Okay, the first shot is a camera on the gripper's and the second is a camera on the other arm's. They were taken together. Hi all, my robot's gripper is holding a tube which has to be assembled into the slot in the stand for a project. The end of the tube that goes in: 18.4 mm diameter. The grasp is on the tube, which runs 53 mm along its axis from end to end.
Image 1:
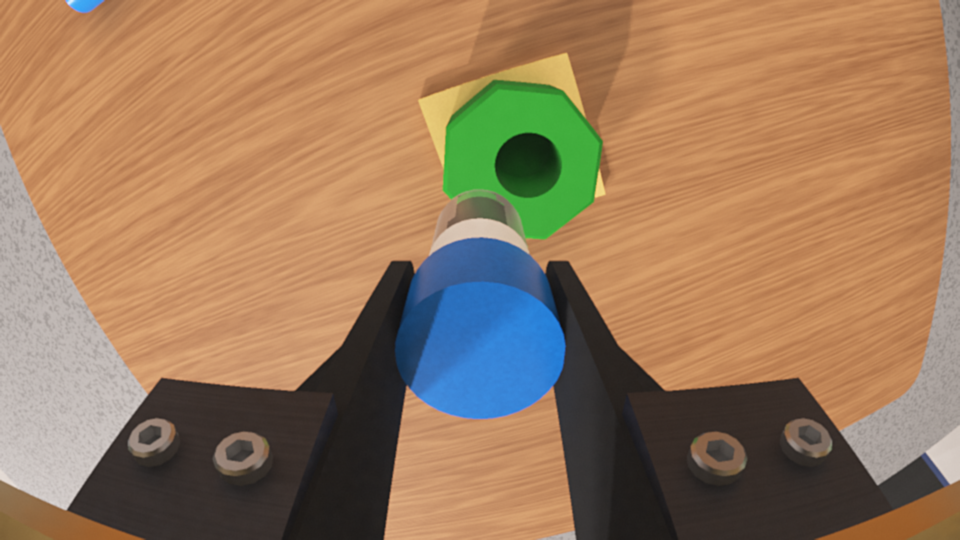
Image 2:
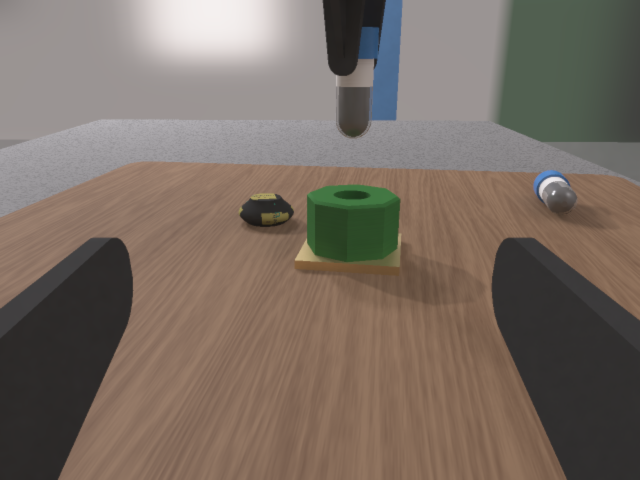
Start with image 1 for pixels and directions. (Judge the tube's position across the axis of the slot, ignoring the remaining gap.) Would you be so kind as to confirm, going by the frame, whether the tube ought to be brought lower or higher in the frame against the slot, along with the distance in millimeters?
Higher, 6 mm
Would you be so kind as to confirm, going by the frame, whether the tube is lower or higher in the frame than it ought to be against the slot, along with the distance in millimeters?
Lower, 6 mm
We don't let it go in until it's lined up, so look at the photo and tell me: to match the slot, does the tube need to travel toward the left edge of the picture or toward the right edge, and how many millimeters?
Toward the right edge, 14 mm
